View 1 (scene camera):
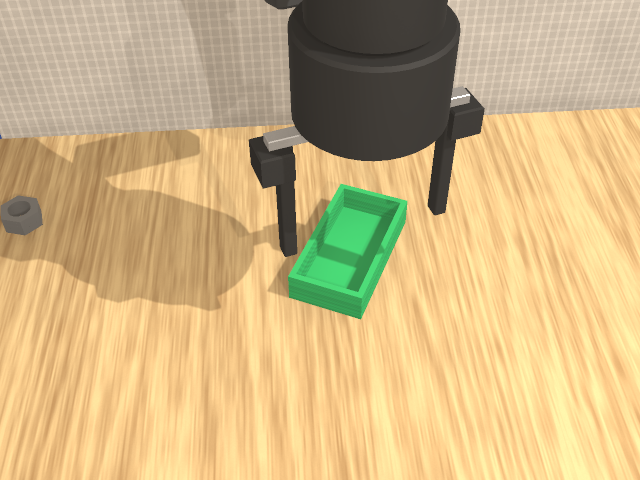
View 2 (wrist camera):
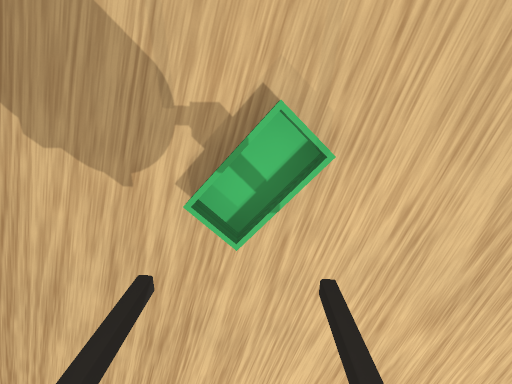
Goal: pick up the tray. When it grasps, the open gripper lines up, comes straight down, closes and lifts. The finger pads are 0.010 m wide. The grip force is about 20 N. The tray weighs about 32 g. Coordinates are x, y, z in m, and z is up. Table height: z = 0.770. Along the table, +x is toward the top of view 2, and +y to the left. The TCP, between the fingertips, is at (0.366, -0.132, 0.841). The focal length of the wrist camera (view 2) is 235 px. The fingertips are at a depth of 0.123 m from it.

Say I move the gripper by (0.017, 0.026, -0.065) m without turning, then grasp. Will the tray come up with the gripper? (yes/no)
no
